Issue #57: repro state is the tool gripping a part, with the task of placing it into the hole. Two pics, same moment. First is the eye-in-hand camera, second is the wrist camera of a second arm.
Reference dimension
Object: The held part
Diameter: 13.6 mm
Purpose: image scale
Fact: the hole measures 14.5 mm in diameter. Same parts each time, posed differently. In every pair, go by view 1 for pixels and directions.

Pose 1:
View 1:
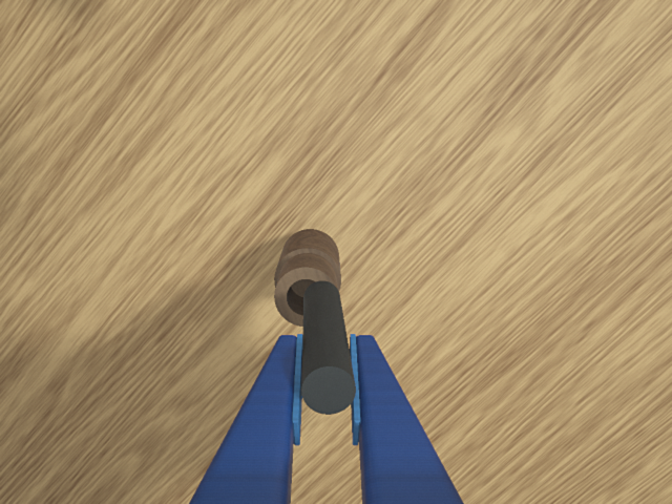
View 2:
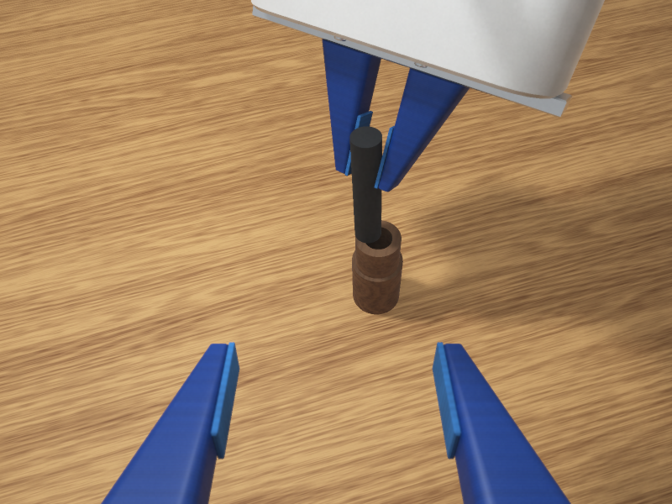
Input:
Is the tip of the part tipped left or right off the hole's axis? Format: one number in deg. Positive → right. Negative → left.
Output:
-2

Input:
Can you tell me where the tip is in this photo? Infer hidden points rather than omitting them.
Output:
(321, 298)

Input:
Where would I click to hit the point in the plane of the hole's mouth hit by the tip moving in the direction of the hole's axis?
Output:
(322, 297)

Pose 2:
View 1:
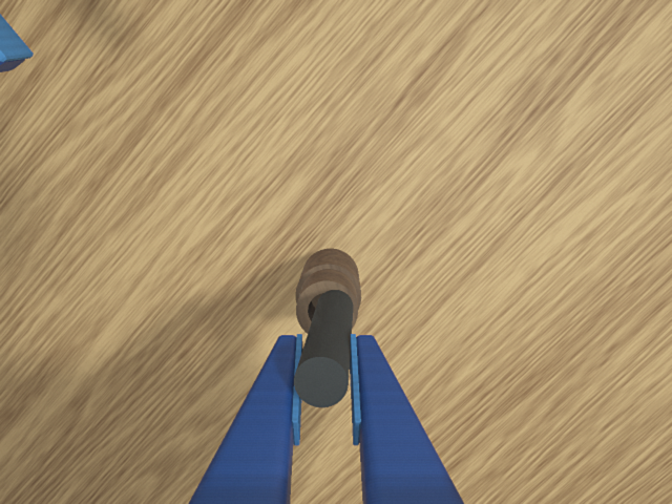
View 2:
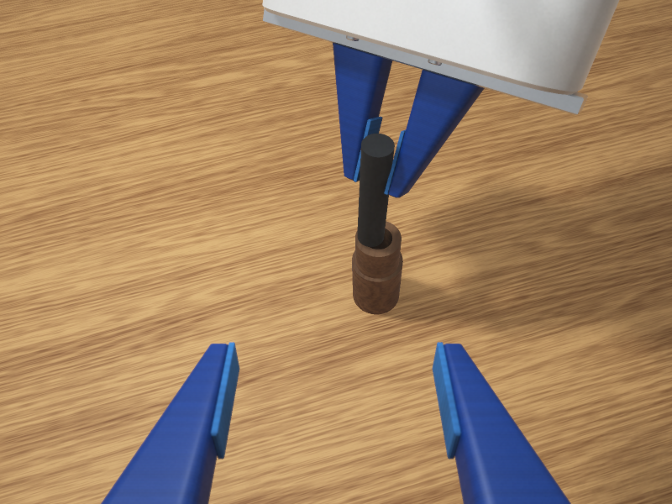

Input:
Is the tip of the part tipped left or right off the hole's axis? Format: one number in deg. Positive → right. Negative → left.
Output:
2

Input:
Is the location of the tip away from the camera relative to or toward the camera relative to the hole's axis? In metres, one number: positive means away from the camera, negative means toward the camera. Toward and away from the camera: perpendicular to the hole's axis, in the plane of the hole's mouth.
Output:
-0.0026

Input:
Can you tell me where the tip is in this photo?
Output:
(335, 307)

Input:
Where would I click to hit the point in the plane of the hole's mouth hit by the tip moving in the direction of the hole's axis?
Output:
(335, 305)

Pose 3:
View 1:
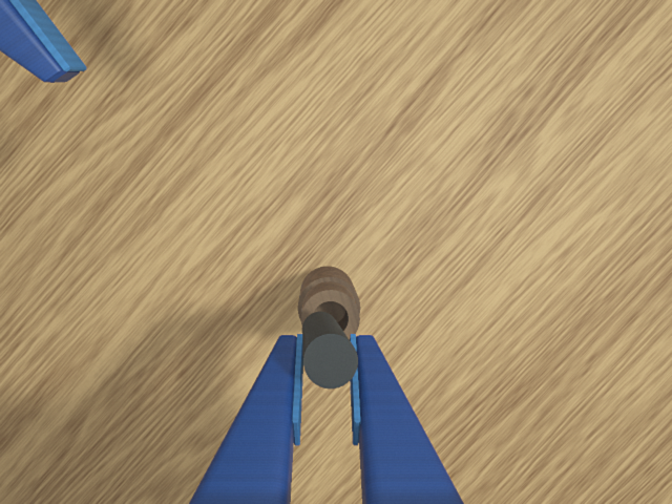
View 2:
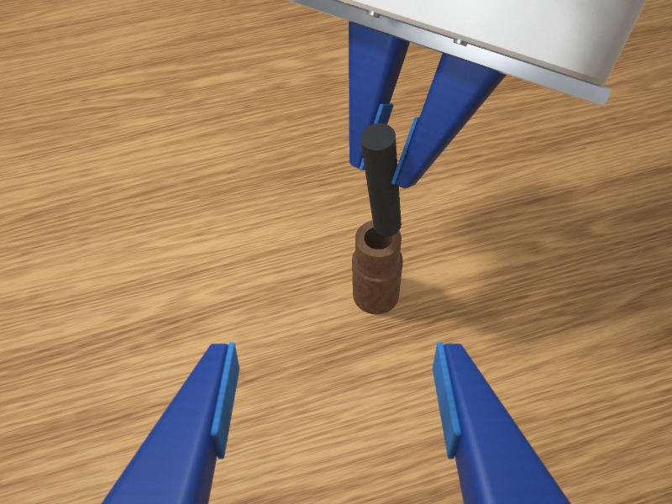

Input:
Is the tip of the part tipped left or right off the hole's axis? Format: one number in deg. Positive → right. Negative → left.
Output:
-2

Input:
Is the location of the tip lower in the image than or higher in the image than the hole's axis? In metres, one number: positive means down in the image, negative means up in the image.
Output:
0.0008

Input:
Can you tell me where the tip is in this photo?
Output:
(320, 329)

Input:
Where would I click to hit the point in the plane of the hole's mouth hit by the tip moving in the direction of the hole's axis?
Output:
(319, 321)
